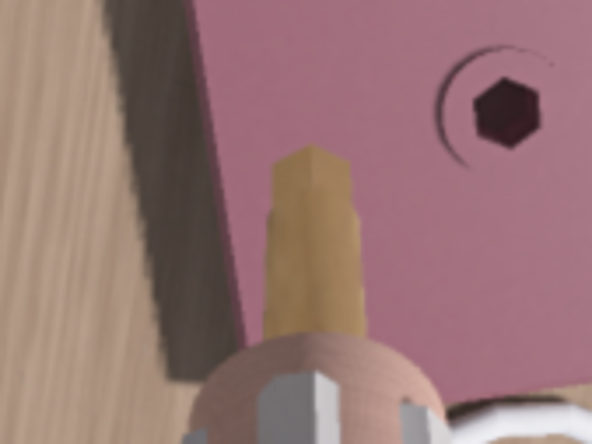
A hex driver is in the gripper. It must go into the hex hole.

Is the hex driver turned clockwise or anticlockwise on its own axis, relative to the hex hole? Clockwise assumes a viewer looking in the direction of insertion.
Clockwise

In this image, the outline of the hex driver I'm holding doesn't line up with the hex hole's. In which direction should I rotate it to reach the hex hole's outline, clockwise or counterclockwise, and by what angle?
Counterclockwise, 6°.

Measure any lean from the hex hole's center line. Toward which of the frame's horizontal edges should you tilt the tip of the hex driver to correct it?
Toward the bottom edge

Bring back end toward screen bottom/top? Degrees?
Toward screen top, 17°

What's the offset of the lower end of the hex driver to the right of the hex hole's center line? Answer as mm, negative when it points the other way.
-29.3

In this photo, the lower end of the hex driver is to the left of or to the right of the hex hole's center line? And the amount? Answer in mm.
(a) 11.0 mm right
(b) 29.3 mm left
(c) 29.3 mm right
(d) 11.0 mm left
b

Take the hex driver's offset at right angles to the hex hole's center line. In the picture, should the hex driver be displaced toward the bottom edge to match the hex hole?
Yes

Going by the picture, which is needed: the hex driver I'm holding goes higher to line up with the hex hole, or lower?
lower
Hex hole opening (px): (507, 113)
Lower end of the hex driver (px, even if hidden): (311, 179)
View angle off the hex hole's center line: 15 degrees
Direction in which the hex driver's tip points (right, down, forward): [0.00, -0.52, 0.85]
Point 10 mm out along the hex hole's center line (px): (519, 128)

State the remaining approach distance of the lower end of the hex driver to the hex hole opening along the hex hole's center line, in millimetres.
Can't tell exactly when looking along the axis: roughly 34 to 57 mm. A look from the side would help.
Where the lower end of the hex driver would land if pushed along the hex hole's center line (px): (299, 101)
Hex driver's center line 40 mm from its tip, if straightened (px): (328, 288)
